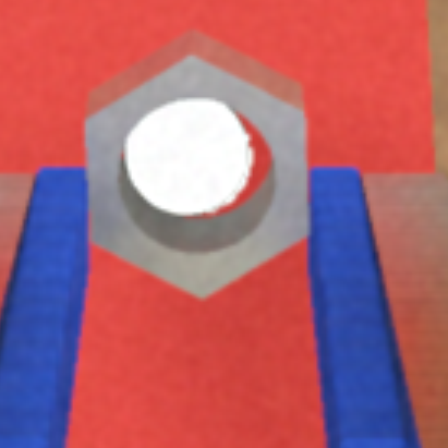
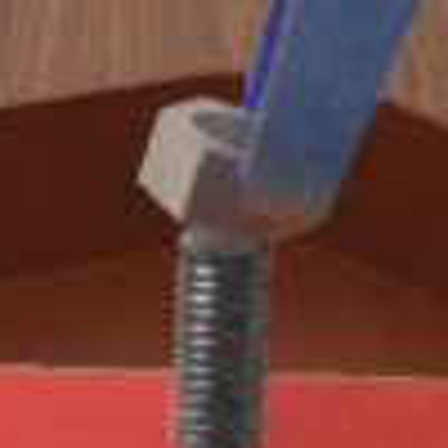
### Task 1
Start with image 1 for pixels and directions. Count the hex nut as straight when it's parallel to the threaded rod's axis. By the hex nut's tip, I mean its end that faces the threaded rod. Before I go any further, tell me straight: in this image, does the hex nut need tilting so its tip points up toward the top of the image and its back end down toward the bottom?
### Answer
No
